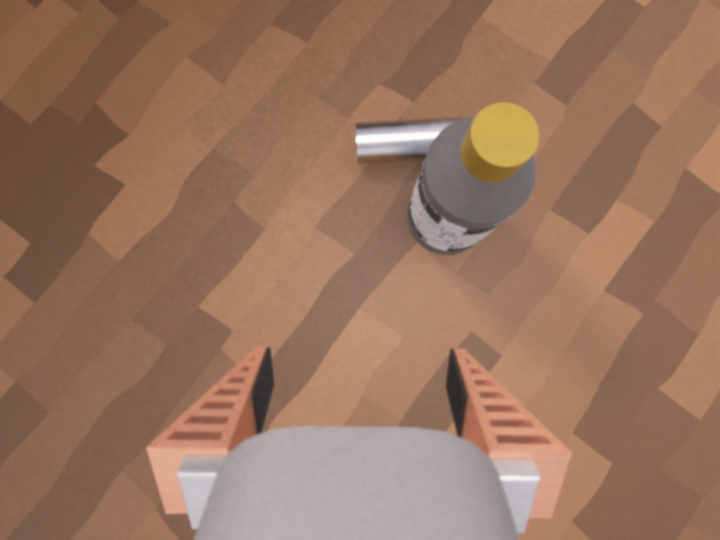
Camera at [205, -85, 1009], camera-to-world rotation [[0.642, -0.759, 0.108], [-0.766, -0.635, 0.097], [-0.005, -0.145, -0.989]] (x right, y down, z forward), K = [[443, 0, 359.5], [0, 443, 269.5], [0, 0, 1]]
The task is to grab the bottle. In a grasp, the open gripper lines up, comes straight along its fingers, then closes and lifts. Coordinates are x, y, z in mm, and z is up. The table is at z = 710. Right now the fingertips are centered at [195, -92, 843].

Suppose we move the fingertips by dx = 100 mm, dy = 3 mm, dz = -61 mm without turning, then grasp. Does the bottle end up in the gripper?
Yes
